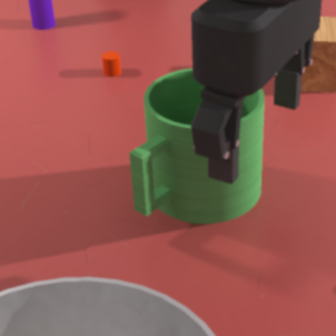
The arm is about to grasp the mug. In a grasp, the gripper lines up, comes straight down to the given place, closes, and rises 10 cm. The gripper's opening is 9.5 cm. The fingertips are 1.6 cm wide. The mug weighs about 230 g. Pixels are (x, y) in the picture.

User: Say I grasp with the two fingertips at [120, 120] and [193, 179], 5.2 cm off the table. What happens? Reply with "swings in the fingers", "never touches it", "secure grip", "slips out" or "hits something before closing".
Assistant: secure grip
